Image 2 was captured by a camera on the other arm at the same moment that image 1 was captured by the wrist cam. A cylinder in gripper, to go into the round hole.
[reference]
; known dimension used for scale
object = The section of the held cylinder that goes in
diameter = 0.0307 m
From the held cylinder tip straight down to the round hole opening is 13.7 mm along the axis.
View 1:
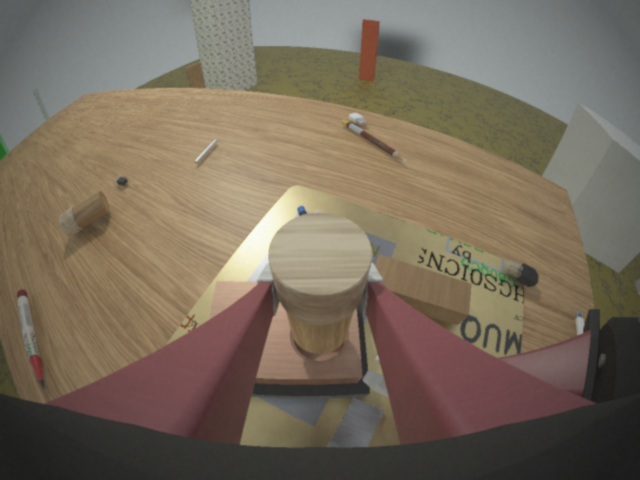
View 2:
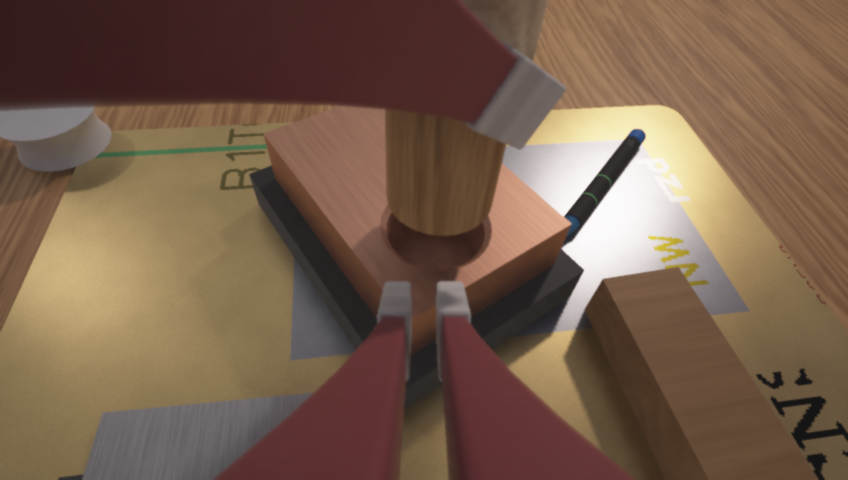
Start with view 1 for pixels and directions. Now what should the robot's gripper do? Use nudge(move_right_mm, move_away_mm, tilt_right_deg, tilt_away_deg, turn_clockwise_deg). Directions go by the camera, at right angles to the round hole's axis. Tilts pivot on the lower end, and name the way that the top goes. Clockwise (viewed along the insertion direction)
nudge(-0.1, 0.0, 0, 0, 0)
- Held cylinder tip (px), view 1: [319, 326]
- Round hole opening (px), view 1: [319, 334]
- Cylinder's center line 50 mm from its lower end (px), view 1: [319, 280]
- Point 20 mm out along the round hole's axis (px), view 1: [319, 322]
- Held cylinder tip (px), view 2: [439, 194]
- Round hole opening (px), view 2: [436, 225]
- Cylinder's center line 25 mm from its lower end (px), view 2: [447, 123]
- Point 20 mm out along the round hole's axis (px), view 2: [440, 178]
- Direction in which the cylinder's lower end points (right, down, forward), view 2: [-0.05, 0.63, 0.78]
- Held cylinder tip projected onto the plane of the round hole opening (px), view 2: [436, 225]
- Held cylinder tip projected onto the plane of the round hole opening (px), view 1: [319, 334]
